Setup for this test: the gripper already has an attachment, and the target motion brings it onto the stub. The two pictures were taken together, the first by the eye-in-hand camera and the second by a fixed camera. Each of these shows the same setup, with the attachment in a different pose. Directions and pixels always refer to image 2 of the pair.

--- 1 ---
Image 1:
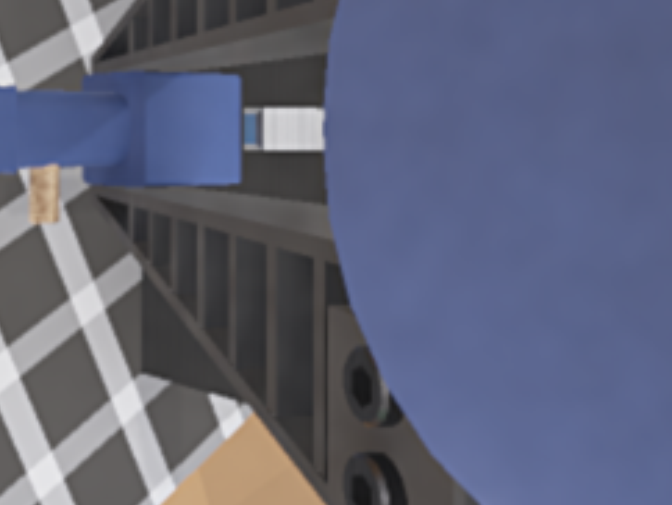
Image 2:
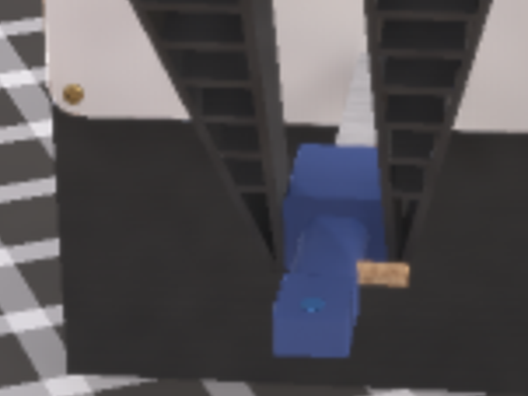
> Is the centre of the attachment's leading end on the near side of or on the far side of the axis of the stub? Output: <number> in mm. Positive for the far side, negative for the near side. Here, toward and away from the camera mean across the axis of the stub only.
0
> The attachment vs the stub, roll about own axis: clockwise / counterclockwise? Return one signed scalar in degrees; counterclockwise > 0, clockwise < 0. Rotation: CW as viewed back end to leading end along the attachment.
0
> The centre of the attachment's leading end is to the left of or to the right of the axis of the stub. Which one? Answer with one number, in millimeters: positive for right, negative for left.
0
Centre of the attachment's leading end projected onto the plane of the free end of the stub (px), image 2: (355, 156)
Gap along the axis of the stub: 11 mm

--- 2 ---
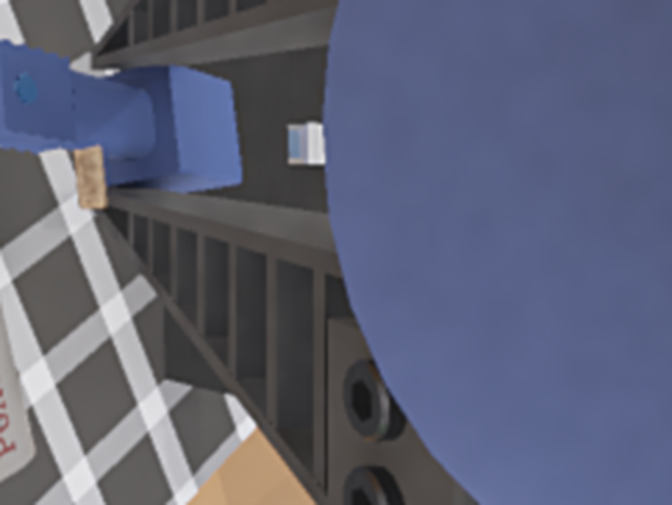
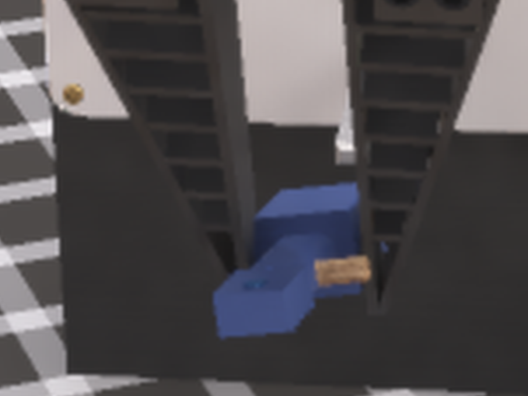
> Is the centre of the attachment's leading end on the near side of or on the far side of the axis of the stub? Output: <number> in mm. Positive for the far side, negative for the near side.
2
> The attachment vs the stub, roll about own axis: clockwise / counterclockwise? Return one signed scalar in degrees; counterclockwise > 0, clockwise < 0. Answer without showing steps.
10
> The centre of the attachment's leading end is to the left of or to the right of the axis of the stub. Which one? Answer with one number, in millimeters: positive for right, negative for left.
-1
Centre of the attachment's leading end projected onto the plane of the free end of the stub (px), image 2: (349, 163)
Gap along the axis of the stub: 27 mm

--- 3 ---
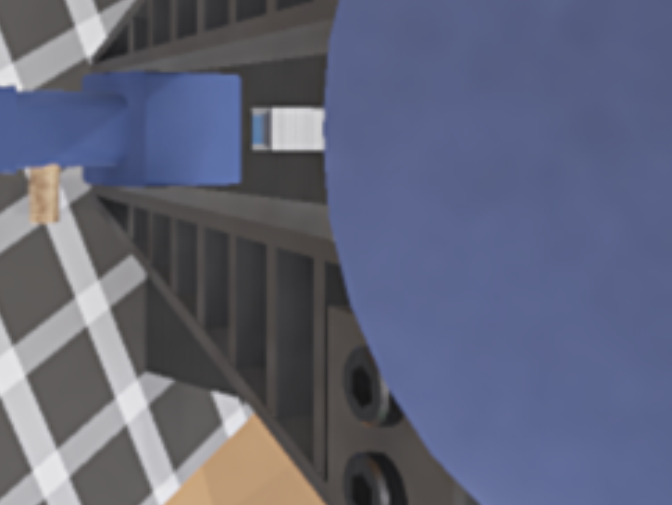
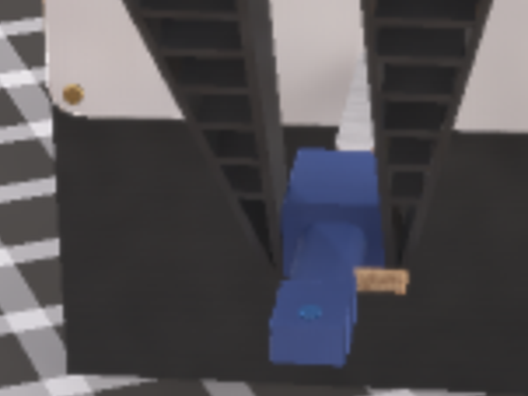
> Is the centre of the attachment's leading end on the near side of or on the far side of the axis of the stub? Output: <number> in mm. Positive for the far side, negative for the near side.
0
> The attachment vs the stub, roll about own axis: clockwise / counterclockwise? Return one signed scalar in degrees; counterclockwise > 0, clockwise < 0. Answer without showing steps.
0
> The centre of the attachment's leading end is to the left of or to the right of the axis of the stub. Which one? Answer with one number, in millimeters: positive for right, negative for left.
0
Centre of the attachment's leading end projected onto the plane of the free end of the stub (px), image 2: (355, 155)
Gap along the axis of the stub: 14 mm
